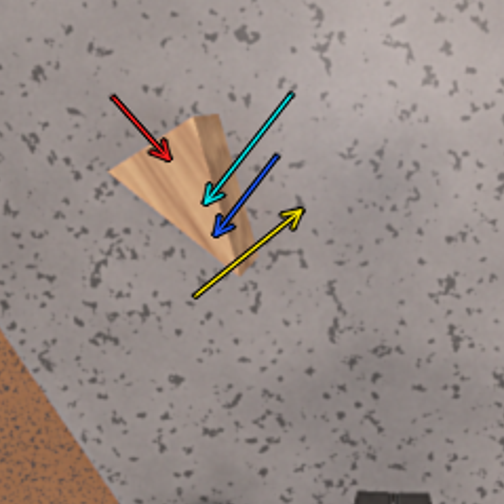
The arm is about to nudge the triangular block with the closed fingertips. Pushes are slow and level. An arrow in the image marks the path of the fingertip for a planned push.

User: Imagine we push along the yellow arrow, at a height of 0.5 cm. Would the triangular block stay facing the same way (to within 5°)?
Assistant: No.
